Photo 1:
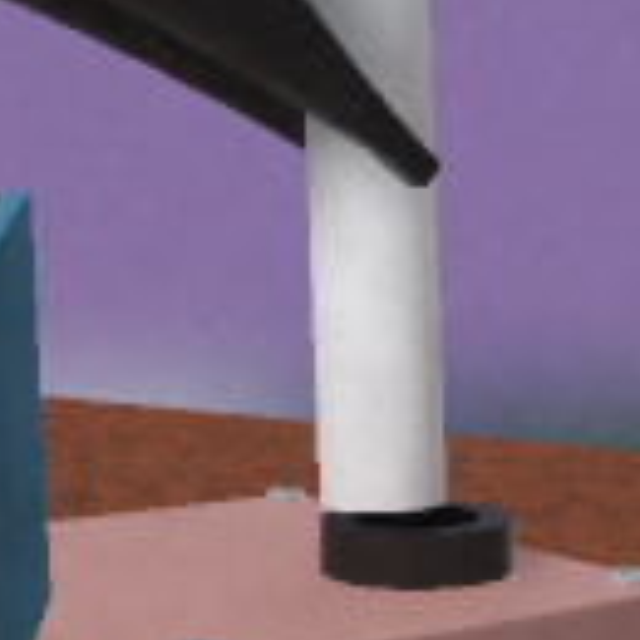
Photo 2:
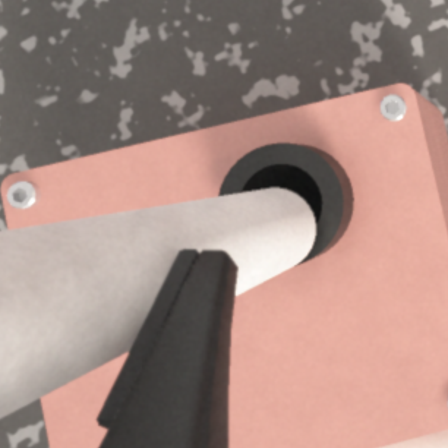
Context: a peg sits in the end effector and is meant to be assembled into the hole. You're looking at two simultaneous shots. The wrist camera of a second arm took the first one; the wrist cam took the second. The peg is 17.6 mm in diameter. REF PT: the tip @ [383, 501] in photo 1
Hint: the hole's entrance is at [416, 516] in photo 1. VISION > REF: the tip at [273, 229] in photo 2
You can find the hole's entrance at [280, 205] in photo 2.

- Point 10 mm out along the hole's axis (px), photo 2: [259, 208]
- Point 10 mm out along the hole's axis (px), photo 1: [416, 446]
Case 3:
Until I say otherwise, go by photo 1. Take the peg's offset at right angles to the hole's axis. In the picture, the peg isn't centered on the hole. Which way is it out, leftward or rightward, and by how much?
Leftward, 4.7 mm
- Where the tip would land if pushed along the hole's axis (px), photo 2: [279, 228]
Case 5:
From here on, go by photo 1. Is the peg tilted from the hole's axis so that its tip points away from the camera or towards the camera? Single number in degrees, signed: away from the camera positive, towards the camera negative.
0
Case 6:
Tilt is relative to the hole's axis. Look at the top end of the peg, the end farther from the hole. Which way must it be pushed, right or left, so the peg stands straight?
Right
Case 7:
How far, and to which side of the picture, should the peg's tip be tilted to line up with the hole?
2° to the left
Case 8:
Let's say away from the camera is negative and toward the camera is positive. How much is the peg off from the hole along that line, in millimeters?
+1.8 mm
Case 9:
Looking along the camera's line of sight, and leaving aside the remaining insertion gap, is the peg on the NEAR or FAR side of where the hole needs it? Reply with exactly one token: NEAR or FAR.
NEAR
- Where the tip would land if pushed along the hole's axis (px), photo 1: [383, 519]
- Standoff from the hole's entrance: 2.6 mm
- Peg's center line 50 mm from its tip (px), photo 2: [87, 291]
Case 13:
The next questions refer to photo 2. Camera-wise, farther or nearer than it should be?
Farther
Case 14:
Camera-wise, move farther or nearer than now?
Nearer
